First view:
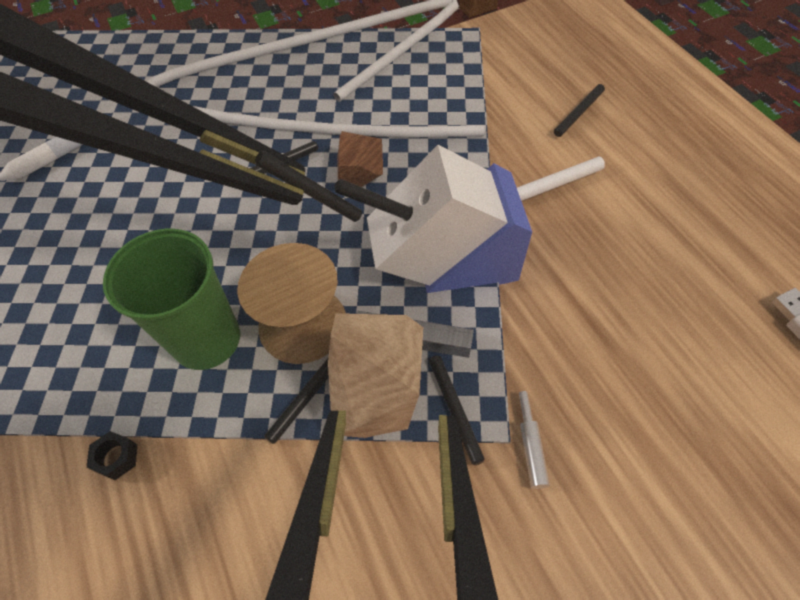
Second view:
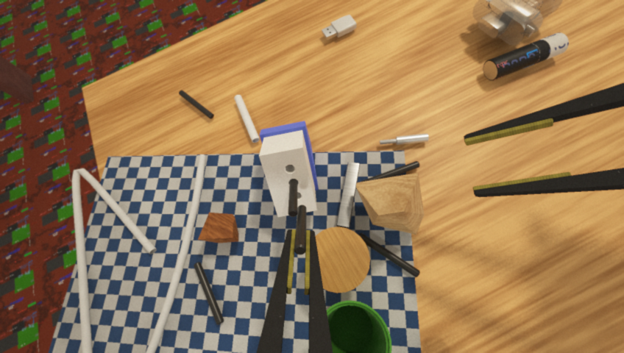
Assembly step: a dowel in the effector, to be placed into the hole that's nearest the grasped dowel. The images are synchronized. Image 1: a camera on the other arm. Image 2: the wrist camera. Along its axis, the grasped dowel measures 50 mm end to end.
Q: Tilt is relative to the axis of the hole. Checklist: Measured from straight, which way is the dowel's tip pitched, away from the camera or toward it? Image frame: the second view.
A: The tip is pitched 12° away from the camera.
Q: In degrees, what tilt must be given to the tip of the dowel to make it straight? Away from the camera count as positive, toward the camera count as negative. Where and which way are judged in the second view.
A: -12°
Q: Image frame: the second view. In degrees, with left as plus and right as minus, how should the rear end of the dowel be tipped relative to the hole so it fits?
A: -2°
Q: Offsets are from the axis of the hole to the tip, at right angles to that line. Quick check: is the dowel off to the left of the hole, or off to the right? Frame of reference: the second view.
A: It's off to the right.
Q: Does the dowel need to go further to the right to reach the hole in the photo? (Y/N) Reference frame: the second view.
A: N
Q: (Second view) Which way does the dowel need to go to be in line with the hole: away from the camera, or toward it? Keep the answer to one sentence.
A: It needs to go away from the camera.
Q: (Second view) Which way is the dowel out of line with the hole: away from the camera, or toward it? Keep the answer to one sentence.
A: It is out of line toward the camera.
